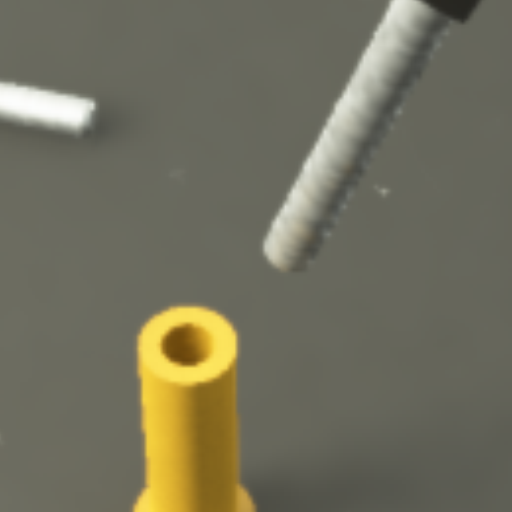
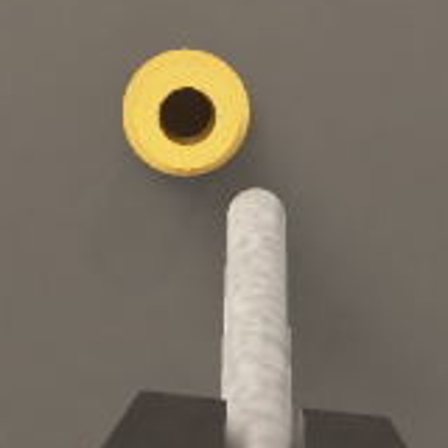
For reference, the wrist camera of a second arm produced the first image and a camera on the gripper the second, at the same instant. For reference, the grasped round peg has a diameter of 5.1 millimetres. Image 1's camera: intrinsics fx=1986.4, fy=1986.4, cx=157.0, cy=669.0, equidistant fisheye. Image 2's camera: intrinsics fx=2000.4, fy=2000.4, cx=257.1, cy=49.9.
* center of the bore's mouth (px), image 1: (187, 344)

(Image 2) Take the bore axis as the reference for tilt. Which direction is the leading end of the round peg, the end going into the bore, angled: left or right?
right

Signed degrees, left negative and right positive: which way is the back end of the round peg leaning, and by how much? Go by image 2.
-2°

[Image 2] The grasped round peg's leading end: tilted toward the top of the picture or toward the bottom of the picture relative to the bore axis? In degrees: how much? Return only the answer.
up, 18°
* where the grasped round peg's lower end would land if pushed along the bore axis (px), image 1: (285, 317)
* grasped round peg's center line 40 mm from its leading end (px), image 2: (256, 418)
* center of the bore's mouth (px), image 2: (187, 116)
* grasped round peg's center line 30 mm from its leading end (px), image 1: (389, 70)
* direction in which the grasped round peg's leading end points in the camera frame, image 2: [0.00, -0.28, 0.96]
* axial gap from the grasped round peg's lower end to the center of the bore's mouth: 10 mm
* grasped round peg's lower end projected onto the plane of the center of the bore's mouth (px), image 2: (252, 206)
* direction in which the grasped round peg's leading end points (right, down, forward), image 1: [-0.24, 0.36, 0.90]
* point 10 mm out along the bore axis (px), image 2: (187, 117)

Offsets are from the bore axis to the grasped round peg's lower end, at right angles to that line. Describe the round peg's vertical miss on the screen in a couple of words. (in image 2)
Too far down

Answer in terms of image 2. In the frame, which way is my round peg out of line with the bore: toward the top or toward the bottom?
bottom
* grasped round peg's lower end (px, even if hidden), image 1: (286, 254)
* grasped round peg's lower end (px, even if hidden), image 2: (256, 212)
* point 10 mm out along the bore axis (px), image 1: (185, 280)

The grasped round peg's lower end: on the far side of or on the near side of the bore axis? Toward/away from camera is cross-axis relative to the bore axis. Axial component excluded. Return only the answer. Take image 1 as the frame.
far side

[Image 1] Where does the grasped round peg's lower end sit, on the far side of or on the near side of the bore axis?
far side
